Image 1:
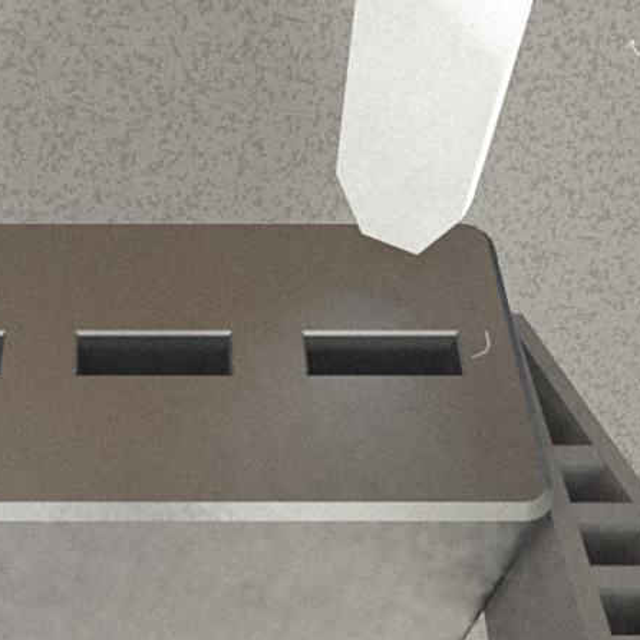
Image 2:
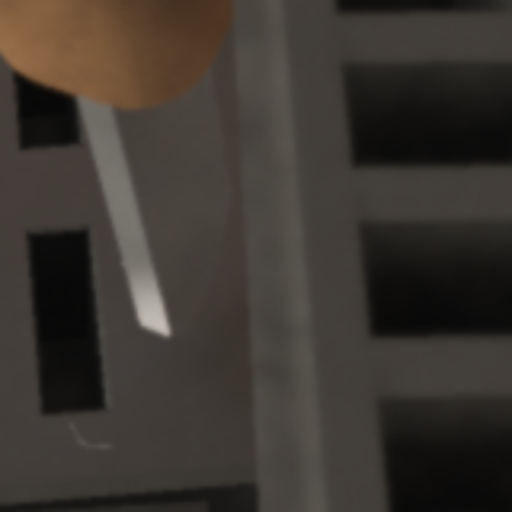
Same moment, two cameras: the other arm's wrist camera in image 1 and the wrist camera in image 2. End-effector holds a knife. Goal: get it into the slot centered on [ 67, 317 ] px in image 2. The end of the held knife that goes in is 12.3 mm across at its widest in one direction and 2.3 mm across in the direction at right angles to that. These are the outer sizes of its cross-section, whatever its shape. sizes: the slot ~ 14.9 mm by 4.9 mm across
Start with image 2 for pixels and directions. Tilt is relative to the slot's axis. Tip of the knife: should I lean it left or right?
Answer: Left.
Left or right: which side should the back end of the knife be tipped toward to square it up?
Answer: Right
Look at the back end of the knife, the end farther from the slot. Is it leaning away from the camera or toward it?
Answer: Away
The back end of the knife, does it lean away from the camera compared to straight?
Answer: Yes
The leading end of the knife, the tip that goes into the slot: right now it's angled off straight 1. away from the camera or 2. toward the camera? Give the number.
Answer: 2
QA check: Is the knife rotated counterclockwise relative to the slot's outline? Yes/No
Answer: No
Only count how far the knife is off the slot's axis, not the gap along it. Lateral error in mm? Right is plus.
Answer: 10.2 mm
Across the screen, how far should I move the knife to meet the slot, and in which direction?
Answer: 10.2 mm to the left
